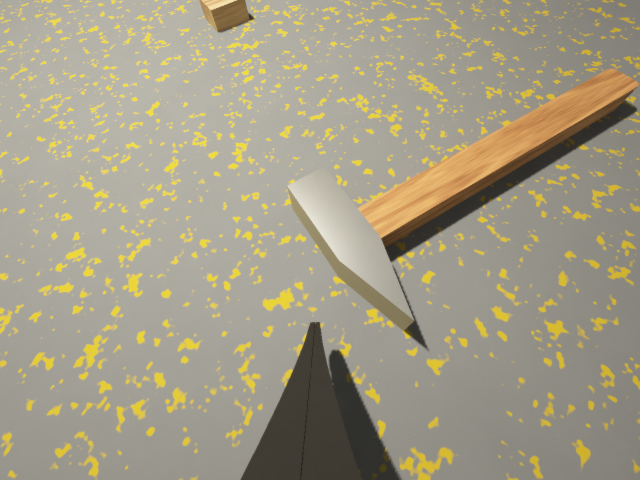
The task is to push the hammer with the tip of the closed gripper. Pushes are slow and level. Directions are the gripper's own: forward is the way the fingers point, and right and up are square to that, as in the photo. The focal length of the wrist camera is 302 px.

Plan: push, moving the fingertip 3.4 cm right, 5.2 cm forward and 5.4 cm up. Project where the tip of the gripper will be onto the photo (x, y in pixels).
(370, 203)

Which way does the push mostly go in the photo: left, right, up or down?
up

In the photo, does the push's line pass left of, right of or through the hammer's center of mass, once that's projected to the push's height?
Through it

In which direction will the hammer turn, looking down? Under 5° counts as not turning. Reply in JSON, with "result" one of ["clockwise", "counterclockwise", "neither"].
{"result": "neither"}

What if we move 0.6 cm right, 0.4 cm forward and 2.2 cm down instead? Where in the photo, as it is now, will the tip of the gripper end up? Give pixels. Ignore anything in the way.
(328, 360)

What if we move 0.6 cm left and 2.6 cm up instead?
(301, 282)
